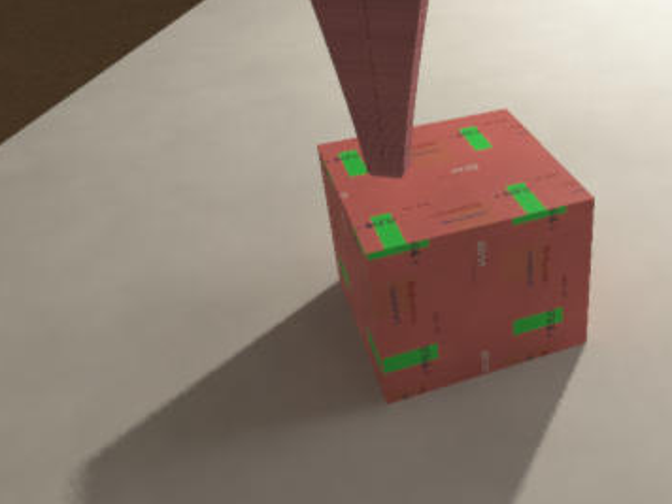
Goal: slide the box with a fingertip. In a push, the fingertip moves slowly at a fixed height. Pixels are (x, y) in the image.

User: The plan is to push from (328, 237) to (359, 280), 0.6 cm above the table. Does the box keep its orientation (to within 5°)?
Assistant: No.
